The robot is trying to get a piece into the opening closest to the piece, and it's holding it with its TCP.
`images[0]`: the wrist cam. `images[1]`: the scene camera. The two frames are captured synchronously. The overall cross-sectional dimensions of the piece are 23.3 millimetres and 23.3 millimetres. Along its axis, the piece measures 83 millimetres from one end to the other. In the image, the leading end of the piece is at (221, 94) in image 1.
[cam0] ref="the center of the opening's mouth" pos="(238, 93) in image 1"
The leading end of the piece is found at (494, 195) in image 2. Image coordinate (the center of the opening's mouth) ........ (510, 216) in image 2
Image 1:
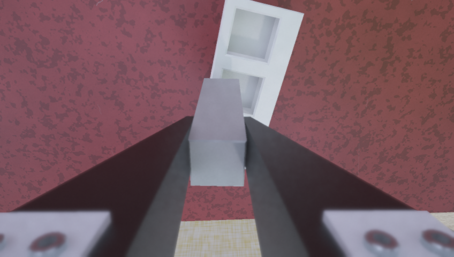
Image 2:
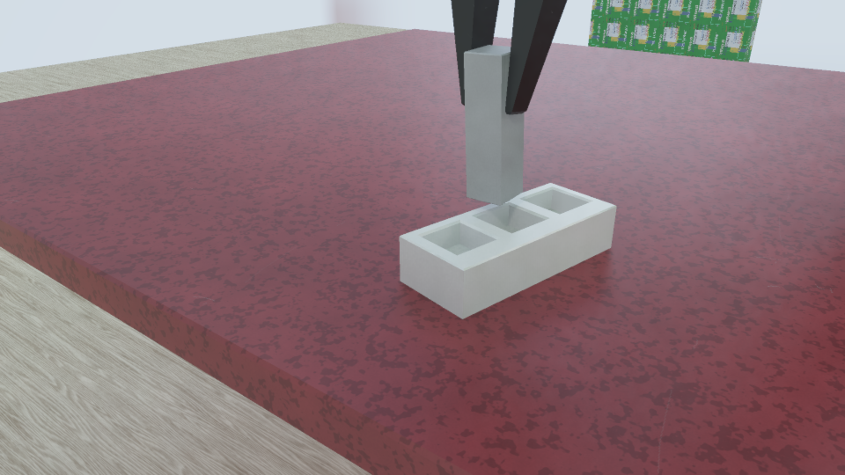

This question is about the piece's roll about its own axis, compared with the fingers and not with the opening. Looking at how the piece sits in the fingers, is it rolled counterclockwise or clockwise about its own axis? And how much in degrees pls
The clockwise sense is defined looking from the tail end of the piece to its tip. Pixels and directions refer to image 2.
0°
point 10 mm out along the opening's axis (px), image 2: (511, 200)
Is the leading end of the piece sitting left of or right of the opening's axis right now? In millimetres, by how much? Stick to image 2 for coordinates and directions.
9.7 mm left
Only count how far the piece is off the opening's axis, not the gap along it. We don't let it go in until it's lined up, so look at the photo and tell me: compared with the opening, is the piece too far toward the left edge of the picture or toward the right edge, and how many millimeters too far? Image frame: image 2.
Toward the left edge, 9.7 mm
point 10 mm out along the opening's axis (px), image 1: (239, 98)
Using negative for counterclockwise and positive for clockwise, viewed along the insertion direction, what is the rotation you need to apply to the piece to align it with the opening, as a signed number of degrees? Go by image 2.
+11°
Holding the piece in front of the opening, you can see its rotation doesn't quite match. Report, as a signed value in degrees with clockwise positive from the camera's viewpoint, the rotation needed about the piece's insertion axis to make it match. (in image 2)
+11 degrees
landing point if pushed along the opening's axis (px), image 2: (494, 210)
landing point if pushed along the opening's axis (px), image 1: (221, 90)
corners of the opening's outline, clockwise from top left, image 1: (223, 70), (263, 78), (253, 115), (215, 108)
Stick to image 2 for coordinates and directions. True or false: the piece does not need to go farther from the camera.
True
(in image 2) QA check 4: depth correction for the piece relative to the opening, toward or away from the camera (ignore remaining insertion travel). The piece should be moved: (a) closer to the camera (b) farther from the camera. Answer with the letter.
a
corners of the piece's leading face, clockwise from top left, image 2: (468, 197), (489, 186), (521, 193), (500, 205)
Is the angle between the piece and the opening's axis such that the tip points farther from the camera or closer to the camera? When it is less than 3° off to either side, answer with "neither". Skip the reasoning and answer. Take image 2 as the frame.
neither
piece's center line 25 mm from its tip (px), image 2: (494, 154)
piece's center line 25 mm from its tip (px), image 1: (220, 109)
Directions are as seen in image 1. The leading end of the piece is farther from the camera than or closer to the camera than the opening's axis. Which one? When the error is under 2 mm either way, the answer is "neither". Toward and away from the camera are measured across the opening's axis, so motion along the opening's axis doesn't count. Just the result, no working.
closer
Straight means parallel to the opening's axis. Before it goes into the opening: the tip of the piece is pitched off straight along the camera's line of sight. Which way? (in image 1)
Toward the lens
